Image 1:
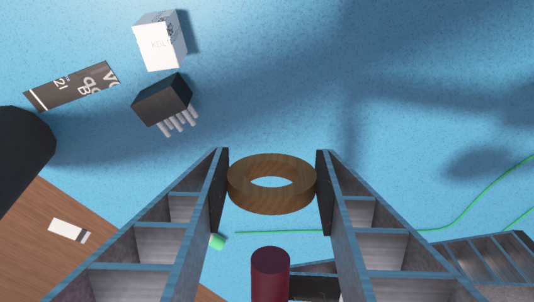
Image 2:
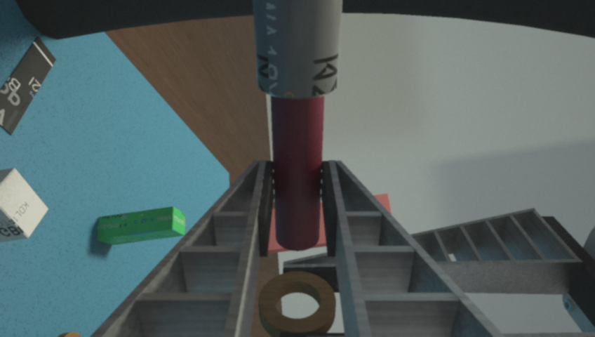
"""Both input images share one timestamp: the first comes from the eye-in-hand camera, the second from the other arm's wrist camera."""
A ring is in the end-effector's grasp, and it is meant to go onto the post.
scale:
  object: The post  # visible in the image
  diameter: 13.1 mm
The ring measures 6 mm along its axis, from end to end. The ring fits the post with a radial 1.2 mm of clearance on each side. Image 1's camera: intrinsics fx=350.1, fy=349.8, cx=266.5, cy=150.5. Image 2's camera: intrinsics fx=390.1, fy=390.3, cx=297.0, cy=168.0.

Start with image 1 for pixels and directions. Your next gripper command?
It's lined up and straight, so push it straight on.
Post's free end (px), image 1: (270, 259)
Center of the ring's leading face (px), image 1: (271, 189)
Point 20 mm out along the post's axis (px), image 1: (271, 209)
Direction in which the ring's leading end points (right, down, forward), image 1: [-0.01, 0.90, 0.44]
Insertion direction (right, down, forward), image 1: [-0.01, 0.90, 0.44]
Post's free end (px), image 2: (297, 236)
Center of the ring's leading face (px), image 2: (297, 299)
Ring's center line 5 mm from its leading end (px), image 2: (297, 309)
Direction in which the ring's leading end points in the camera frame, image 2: [0.00, -0.86, -0.50]
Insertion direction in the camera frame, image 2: [0.00, -0.87, -0.50]
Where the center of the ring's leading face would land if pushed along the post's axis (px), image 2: (297, 235)
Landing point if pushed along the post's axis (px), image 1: (270, 259)
